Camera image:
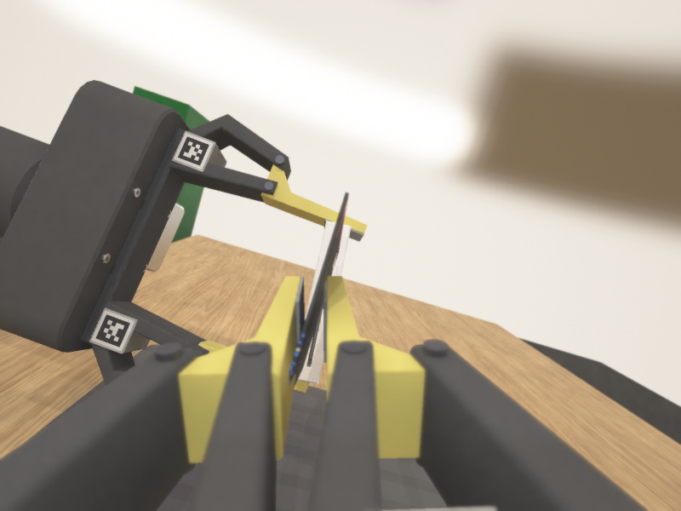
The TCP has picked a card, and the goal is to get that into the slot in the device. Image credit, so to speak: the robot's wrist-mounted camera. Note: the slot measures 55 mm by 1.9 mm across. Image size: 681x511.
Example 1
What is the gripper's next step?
Twist the card 5.3 degrees anticlockwise, as seen from its back end. Then slide it straight in.

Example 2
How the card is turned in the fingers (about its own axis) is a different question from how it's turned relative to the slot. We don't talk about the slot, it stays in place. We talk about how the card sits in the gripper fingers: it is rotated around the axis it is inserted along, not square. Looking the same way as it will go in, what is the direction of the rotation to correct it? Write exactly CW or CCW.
CCW

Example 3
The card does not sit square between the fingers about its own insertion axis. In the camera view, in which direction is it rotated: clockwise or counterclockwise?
Clockwise

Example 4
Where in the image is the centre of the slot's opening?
(320, 309)

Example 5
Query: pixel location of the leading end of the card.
(320, 308)

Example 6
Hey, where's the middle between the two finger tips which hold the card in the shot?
(314, 303)

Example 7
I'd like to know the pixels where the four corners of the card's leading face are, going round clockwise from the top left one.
(336, 254), (338, 254), (303, 365), (301, 365)

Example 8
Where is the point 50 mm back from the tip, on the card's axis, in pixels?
(317, 306)

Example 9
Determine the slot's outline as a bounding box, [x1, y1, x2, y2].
[306, 253, 334, 366]

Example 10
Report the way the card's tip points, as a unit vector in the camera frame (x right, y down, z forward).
[-0.03, 0.13, 0.99]

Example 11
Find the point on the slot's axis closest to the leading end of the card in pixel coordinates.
(320, 308)

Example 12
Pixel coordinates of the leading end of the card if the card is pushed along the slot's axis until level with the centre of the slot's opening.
(320, 309)
